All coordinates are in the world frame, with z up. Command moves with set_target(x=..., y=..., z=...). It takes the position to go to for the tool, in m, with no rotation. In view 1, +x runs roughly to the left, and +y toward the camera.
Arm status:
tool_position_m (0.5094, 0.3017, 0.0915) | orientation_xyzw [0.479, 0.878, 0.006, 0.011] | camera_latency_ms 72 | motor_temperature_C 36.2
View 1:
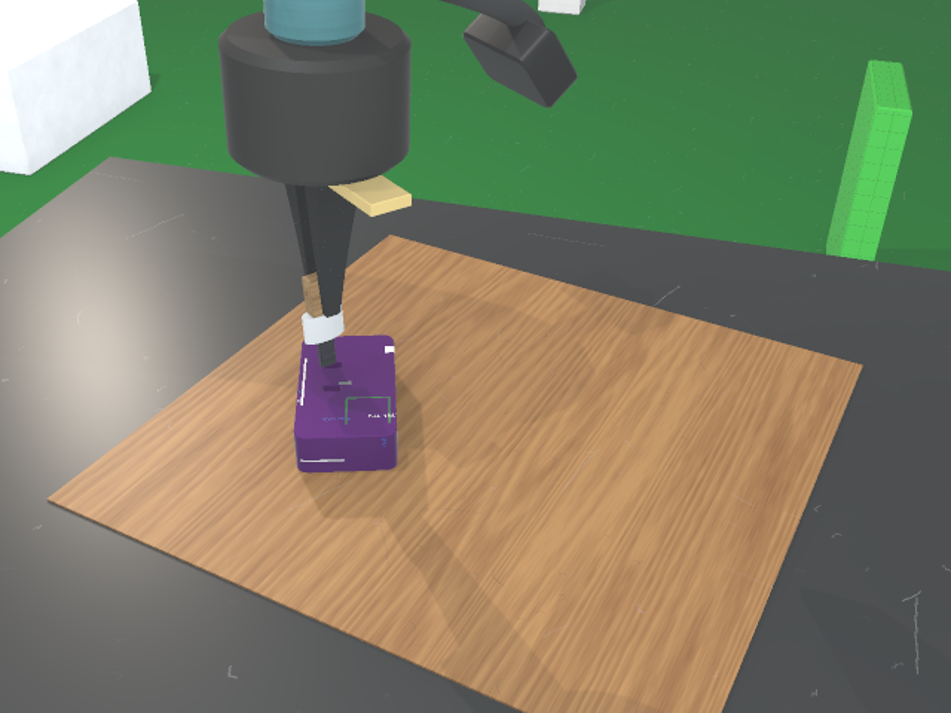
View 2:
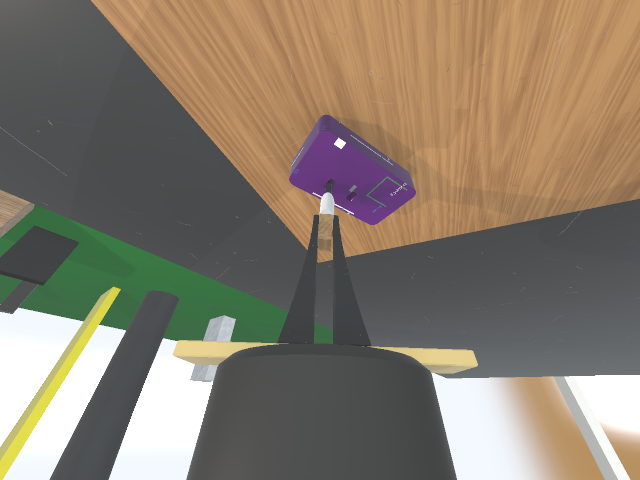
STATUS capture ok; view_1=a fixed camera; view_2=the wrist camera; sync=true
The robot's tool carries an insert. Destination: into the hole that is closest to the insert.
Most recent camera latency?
72 ms

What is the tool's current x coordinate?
0.5094 m

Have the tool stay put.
set_target(x=0.5094, y=0.3017, z=0.0915)
